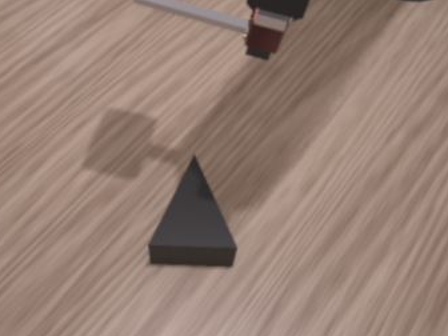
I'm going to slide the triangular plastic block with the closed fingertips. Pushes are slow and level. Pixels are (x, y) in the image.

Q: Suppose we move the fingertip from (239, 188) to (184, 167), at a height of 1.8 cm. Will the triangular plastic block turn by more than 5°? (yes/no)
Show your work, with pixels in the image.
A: In the image, it goes mostly left.
The center of mass is at (192, 223).
The push's line passes above the center of mass.
Pushing left, above the center of mass, turns it counterclockwise.
Answer: yes
